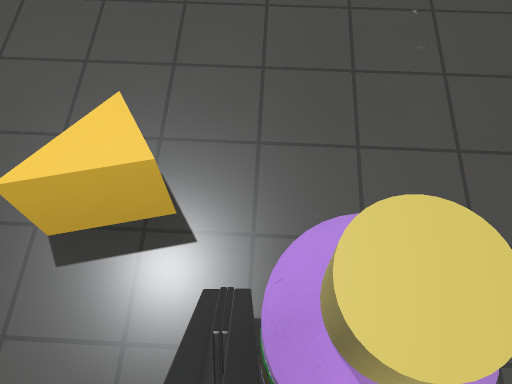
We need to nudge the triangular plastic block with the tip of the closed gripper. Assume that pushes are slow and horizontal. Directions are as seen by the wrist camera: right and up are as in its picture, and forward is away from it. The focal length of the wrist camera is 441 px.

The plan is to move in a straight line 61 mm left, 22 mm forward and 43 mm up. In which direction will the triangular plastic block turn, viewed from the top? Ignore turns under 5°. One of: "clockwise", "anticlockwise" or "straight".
clockwise
